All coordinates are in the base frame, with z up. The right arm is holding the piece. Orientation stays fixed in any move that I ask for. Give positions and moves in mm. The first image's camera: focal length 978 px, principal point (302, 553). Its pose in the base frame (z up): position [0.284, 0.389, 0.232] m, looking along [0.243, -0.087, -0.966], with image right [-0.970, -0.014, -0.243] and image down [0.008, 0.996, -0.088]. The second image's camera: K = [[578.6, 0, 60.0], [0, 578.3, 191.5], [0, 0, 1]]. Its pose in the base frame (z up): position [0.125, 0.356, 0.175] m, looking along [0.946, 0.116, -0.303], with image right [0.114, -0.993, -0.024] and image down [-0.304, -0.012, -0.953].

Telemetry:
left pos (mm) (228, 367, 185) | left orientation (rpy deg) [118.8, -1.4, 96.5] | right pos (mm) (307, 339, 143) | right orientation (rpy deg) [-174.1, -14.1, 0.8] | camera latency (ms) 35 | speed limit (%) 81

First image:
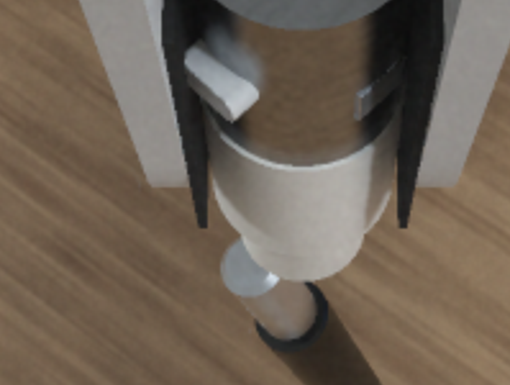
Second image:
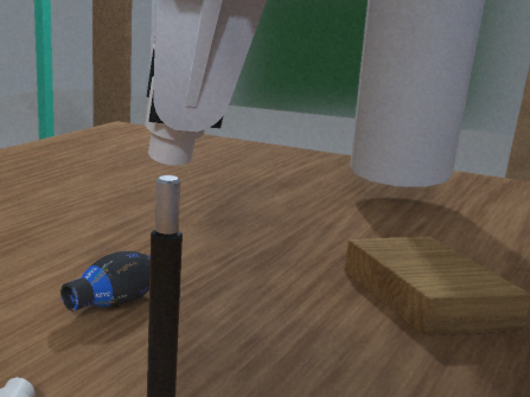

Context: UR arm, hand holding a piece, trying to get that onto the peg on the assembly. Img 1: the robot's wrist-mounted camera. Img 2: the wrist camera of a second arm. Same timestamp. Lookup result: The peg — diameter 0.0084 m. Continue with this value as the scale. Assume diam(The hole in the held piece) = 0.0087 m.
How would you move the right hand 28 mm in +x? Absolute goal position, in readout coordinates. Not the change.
(335, 339, 143)
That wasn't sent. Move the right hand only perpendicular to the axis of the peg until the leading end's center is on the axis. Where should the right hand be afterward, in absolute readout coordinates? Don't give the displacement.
(317, 338, 143)
